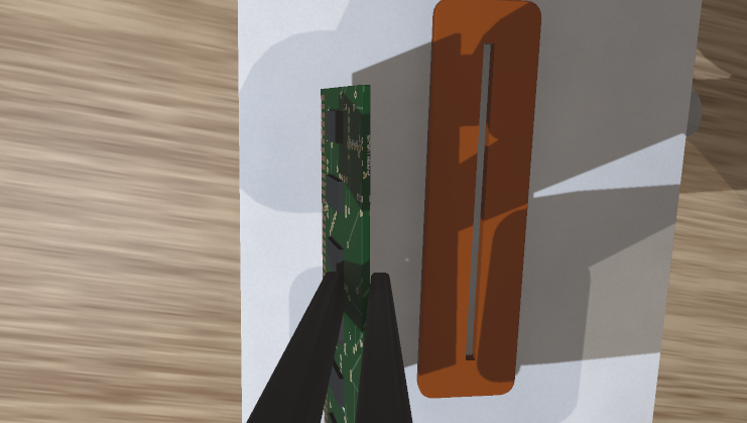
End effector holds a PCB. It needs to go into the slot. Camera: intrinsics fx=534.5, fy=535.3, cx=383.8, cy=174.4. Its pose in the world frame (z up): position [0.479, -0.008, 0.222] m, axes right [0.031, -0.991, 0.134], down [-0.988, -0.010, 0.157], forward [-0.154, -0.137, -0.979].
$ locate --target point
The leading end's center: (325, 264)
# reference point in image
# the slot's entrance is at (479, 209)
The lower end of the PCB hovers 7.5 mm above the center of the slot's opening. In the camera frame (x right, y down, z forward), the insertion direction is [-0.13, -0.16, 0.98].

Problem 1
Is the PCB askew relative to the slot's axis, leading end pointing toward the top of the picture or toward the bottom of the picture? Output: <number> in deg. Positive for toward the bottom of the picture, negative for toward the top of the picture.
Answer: 1
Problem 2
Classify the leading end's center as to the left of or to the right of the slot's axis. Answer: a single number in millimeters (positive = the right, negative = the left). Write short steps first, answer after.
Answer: Leading end at (325, 264), slot at (479, 209)
Gap along the axis ≈ 7.5 mm
Pushed straight in, it lands at (324, 254)
Its miss has a component of 154.6 px to the left
Scale that way ≈ 3.78 px/mm
Offset = 154.6 / 3.78 = 40.9 mm
Answer: -40.9
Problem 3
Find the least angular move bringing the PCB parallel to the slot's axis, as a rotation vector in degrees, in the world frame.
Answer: [-11, -2, 0]
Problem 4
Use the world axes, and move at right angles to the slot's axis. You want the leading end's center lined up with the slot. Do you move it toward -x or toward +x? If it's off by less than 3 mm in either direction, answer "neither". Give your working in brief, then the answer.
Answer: Move to the right ≈ 40.9 mm, along [0.03, -1.00, 0.00]
Move toward the bottom of the picture ≈ -10.8 mm, along [-1.00, -0.03, 0.00]
x: 40.9 × 0.03 + -10.8 × -1.0 = 12.0 mm
Answer: +x
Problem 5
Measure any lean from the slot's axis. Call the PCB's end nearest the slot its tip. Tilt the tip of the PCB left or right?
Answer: Right
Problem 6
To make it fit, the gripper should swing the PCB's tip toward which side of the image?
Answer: Right
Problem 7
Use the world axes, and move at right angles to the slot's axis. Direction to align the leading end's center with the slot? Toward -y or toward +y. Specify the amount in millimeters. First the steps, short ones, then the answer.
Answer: Move to the right ≈ 40.9 mm, along [0.03, -1.00, 0.00]
Move toward the bottom of the picture ≈ -10.8 mm, along [-1.00, -0.03, 0.00]
y: 40.9 × -1.0 + -10.8 × -0.03 = -40.6 mm
Answer: -y, 40.6 mm
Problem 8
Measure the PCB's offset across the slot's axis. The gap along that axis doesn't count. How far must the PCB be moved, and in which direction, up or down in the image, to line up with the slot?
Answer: 10.8 mm up
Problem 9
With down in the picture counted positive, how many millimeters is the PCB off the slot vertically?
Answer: 10.8 mm
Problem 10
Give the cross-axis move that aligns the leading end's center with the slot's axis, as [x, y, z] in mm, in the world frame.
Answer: [12.1, -40.5, 0.0]
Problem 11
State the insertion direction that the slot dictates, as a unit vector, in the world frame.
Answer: [0.00, 0.00, -1.00]
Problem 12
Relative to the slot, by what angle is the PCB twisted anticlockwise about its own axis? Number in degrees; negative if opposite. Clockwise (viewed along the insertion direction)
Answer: 1
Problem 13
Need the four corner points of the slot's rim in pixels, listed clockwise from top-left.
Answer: (483, 46), (494, 46), (475, 357), (465, 357)
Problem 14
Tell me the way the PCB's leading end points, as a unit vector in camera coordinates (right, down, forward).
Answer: [-0.32, -0.13, 0.94]
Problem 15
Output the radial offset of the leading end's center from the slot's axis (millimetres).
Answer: 42.3 mm
